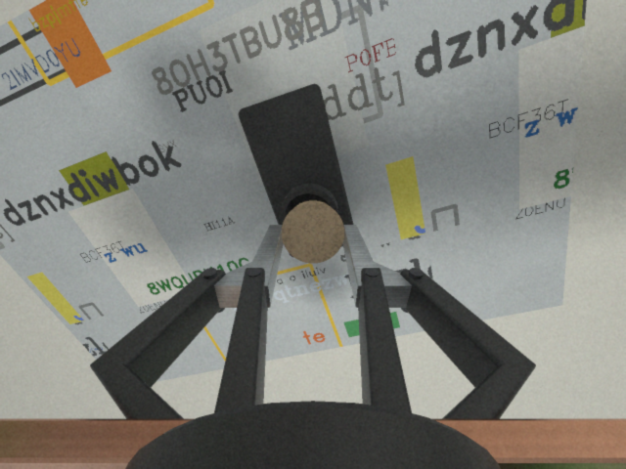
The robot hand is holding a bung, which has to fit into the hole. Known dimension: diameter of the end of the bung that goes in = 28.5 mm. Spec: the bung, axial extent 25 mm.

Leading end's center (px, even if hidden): [312, 222]
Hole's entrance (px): [308, 217]
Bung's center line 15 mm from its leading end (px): [312, 229]
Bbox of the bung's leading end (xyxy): [294, 204, 331, 240]
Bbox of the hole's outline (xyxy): [284, 193, 332, 238]
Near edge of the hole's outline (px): [312, 194]
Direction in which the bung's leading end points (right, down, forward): [0.00, -0.26, 0.97]
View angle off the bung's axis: 12 degrees
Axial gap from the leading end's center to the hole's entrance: 9 mm
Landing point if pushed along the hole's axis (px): [313, 217]
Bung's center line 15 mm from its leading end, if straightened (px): [311, 233]
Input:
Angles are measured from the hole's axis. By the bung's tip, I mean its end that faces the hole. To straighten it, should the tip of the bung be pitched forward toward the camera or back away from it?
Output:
The tip should be pitched forward toward the camera.
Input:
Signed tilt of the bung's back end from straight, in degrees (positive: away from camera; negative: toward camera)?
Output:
-9°
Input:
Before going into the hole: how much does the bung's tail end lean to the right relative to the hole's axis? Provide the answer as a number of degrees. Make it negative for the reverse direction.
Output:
+2
